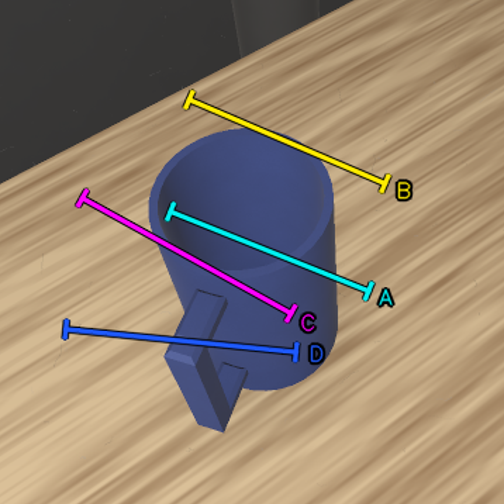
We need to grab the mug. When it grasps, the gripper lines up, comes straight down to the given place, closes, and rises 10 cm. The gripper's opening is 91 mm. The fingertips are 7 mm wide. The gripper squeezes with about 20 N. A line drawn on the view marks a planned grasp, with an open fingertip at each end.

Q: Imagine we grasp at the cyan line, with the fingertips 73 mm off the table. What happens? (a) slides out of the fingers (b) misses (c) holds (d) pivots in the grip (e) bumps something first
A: c
